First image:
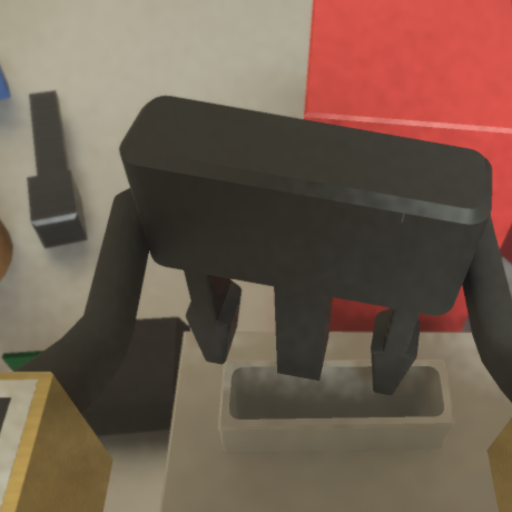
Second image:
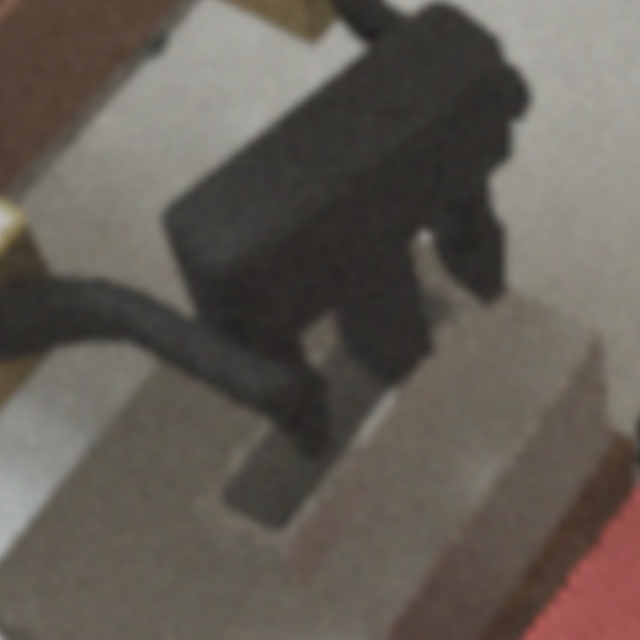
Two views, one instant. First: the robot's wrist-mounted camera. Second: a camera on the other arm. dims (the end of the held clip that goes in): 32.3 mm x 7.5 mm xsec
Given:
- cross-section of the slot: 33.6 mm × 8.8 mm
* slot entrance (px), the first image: (338, 391)
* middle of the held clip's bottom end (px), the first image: (303, 356)
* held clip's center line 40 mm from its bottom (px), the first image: (310, 167)
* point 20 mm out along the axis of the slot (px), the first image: (349, 326)
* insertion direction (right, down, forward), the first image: [-0.11, 0.60, 0.80]
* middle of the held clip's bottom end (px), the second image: (389, 354)
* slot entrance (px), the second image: (338, 398)
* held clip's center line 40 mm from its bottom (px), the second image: (339, 140)
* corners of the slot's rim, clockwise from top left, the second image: (392, 270), (456, 303), (280, 536), (213, 499)
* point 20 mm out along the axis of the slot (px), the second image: (309, 306)
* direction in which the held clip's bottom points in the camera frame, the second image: [-0.02, 0.50, 0.86]
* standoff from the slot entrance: 4.7 mm
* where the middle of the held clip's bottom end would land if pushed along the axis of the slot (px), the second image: (394, 375)
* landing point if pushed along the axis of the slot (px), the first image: (302, 370)

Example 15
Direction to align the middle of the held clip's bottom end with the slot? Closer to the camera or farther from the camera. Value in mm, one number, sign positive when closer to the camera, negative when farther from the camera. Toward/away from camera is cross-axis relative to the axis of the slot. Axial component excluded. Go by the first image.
2.9

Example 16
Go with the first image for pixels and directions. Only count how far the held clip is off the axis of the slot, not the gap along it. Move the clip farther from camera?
No

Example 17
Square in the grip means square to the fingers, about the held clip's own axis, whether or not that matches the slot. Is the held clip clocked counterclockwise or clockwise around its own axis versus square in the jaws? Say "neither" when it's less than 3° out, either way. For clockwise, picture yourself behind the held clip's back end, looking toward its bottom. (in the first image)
clockwise

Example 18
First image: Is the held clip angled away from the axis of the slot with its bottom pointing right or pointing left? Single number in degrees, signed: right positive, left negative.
1

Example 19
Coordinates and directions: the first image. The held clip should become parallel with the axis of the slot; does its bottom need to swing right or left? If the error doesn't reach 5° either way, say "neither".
neither

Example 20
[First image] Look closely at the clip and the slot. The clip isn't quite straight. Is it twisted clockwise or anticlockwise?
clockwise
